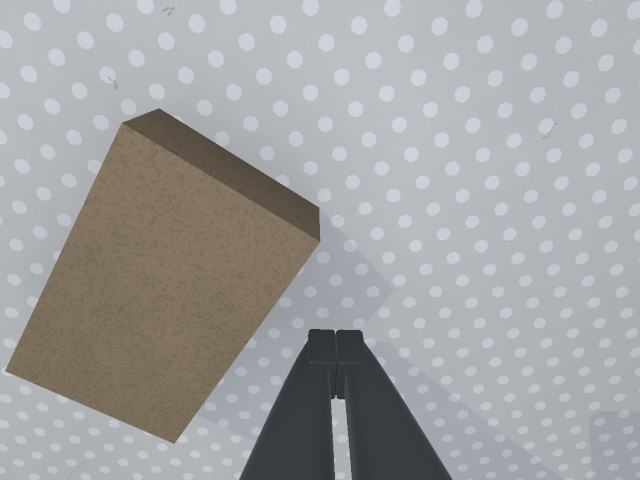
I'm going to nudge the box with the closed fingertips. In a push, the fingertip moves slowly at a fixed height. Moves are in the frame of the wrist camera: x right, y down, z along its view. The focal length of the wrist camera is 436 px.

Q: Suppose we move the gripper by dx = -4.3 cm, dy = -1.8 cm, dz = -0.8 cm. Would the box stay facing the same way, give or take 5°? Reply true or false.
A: true

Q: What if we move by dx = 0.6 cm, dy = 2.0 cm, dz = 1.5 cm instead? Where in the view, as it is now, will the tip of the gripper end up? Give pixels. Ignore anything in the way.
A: [349, 390]
